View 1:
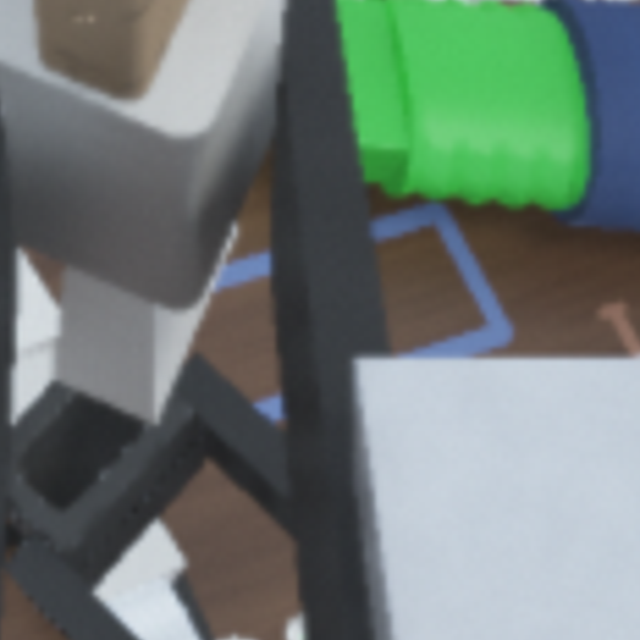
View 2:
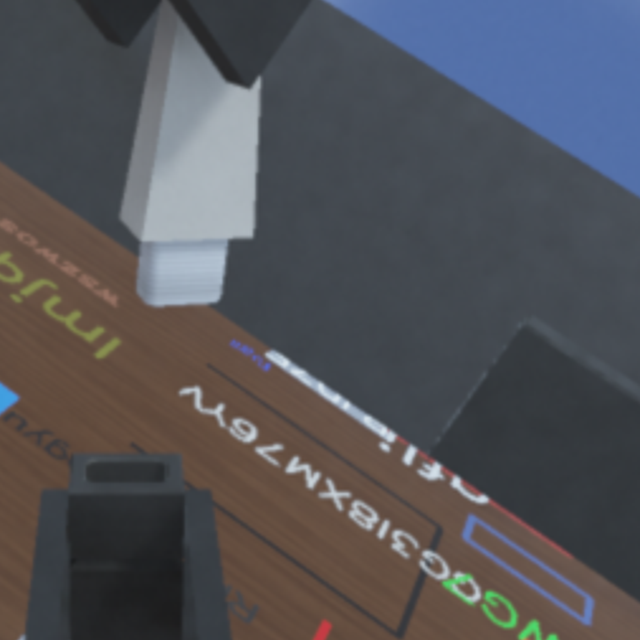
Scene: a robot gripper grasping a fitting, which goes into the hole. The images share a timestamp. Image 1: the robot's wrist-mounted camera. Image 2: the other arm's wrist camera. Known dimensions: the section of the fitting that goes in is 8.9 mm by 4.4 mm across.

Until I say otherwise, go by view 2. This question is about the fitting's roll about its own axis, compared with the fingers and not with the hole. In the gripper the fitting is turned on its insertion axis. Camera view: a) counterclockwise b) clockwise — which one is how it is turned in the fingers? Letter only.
b
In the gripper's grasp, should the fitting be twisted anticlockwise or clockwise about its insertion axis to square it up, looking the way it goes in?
Anticlockwise
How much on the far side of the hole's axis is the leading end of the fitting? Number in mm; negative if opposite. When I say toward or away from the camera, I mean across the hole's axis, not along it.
-2.4
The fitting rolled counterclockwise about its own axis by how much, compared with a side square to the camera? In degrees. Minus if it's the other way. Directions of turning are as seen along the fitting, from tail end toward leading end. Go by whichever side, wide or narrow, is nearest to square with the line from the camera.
25
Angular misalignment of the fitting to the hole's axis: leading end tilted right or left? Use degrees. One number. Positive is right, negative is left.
-5
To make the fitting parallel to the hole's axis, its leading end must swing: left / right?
right
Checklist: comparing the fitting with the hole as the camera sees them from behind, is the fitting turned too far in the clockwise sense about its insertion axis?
No
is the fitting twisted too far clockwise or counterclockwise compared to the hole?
counterclockwise
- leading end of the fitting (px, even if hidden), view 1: (146, 338)
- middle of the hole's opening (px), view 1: (83, 438)
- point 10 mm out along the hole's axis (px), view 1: (72, 413)
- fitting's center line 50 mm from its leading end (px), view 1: (144, 58)
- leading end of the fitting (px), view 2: (178, 296)
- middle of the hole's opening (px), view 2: (126, 470)
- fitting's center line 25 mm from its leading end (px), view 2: (204, 72)
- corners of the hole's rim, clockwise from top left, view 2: (86, 459), (166, 459), (167, 481), (85, 481)
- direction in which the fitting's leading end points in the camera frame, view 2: [-0.10, 0.94, 0.33]
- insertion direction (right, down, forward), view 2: [0.00, 0.94, 0.34]
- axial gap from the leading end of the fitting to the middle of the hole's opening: 23.0 mm
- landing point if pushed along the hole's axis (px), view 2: (175, 482)
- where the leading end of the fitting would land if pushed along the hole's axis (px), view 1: (165, 402)
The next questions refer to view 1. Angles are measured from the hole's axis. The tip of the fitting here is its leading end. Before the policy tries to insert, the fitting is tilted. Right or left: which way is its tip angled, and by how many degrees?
Left, 3 degrees
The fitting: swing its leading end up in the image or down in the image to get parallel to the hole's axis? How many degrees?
up, 4°
